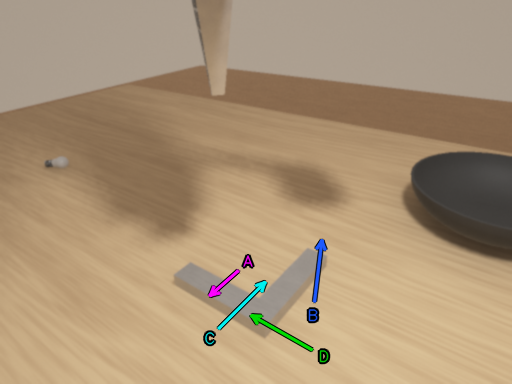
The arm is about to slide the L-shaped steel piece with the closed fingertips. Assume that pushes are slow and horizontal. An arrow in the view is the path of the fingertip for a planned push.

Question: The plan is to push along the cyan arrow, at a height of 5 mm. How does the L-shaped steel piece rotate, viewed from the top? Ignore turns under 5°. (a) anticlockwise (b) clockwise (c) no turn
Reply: c
